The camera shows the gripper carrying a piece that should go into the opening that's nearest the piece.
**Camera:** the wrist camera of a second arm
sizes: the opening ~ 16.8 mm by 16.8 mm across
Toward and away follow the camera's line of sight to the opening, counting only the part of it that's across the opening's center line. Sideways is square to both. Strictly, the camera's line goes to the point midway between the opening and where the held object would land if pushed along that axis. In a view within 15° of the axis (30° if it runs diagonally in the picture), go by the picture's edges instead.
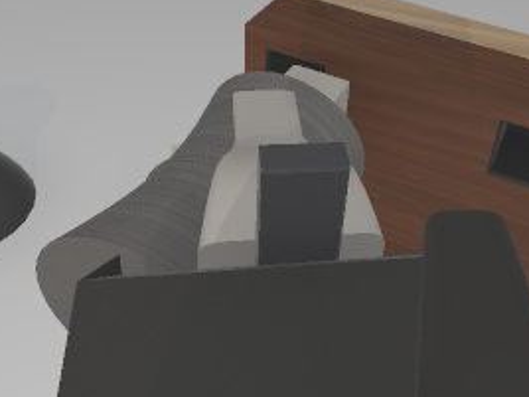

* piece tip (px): (320, 96)
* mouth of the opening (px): (294, 84)
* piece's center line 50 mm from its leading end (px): (228, 207)
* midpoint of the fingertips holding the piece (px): (260, 156)
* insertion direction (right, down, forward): [0.36, -0.50, 0.79]
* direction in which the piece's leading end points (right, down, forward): [0.36, -0.50, 0.79]
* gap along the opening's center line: 2.6 mm
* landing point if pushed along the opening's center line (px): (324, 92)
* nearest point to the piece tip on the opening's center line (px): (289, 89)
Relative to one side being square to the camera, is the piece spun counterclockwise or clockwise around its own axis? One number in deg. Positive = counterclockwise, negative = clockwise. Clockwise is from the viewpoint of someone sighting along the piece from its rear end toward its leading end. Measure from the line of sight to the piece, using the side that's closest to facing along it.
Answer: +28
